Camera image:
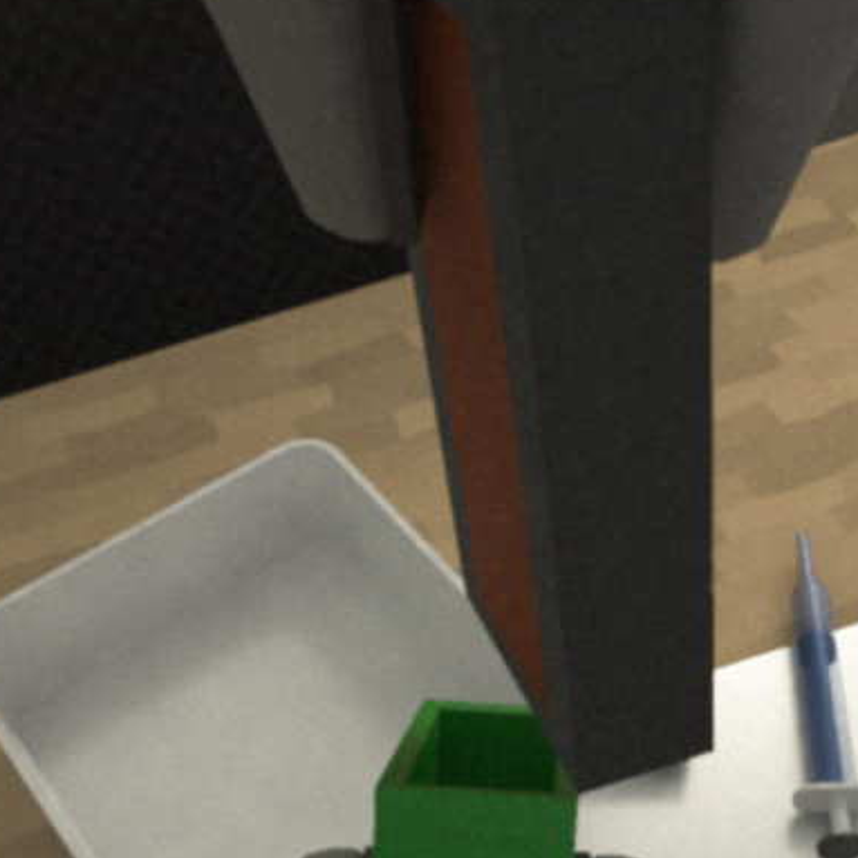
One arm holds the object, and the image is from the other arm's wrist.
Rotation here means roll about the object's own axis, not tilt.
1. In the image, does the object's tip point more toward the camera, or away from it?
away
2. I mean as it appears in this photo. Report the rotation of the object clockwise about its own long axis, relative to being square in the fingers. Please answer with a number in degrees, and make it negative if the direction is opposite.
-24
